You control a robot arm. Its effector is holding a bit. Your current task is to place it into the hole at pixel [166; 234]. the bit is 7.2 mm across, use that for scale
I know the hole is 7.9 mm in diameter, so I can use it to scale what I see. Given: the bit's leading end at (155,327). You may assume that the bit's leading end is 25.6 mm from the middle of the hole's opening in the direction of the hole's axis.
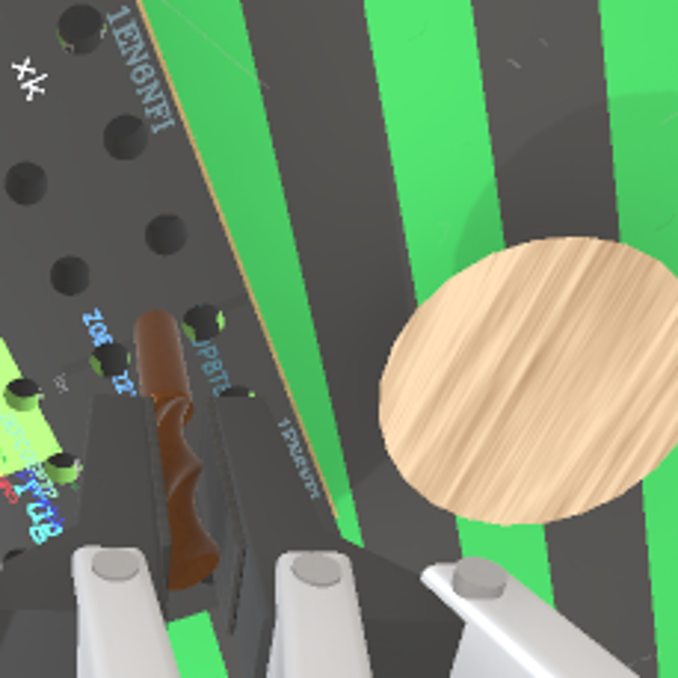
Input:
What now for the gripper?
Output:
Shift the bit 4.6 mm right and 6.1 mm to the near side. Then slide it straight in.
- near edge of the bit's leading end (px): (152,312)
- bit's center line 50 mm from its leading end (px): (181,498)
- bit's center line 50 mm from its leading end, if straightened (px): (181,498)
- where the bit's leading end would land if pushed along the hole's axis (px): (147,270)
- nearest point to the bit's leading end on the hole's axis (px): (177,288)
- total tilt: 0°
